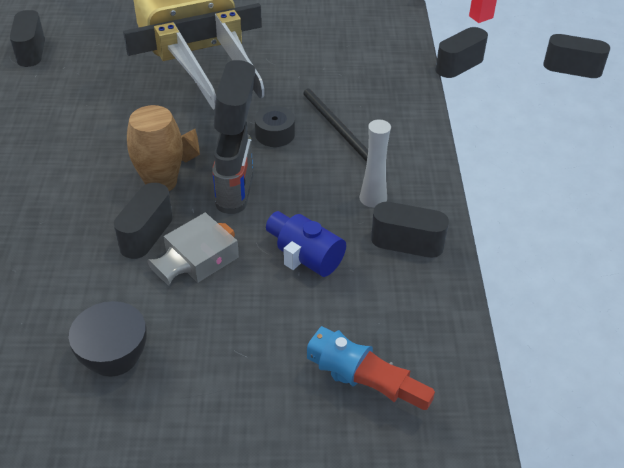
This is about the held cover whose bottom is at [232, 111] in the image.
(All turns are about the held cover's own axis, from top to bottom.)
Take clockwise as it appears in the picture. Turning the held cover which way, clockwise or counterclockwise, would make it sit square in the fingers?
counterclockwise

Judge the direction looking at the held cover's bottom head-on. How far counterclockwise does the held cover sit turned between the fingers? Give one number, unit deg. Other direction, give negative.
31

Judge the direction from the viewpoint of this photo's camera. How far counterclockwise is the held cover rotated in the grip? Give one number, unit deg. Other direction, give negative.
-31
